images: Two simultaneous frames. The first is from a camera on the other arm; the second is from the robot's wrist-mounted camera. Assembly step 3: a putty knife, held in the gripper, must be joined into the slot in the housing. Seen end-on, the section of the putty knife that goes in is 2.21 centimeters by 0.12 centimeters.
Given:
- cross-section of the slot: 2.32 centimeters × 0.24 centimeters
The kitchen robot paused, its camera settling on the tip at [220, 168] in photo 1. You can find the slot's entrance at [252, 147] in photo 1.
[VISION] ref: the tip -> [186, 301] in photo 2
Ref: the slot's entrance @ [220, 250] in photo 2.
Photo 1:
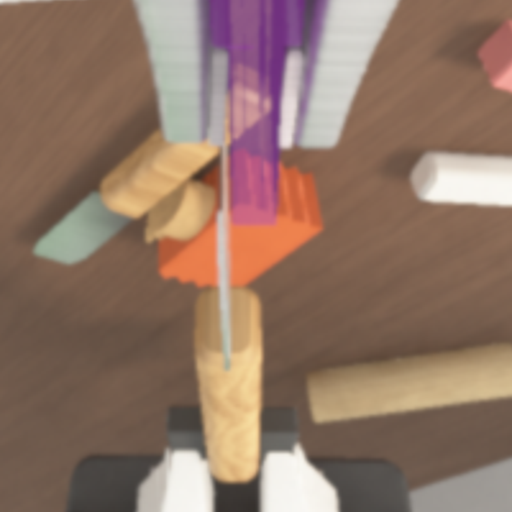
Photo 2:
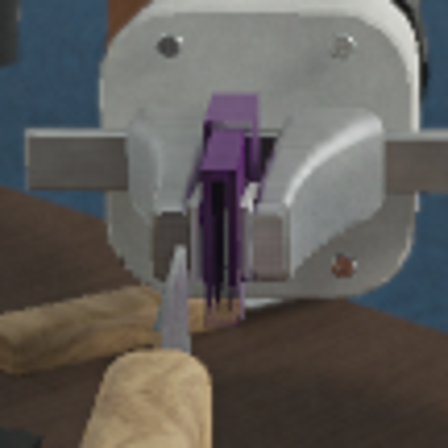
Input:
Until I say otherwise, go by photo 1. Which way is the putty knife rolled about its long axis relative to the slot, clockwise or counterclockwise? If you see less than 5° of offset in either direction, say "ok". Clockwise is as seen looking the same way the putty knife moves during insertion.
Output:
ok

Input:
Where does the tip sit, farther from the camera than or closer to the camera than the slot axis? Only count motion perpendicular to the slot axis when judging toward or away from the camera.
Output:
Farther

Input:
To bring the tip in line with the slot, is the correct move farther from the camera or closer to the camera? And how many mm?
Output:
Closer, 5.4 mm

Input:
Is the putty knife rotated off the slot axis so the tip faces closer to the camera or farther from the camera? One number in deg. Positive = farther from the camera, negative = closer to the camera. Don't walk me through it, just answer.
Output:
0
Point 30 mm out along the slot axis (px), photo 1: [251, 258]
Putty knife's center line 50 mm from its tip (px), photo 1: [227, 316]
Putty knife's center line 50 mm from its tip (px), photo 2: [160, 407]
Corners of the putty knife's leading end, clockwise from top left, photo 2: [183, 251], [186, 251], [190, 351], [186, 351]
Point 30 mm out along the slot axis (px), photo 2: [210, 302]
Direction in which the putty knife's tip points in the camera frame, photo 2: [-0.02, -0.34, 0.94]
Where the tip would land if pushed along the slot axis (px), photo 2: [191, 281]
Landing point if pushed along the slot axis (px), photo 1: [218, 120]

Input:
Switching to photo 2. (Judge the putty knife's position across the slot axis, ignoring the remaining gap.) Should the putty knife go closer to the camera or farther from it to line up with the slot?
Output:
Closer

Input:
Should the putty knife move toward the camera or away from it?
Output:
toward
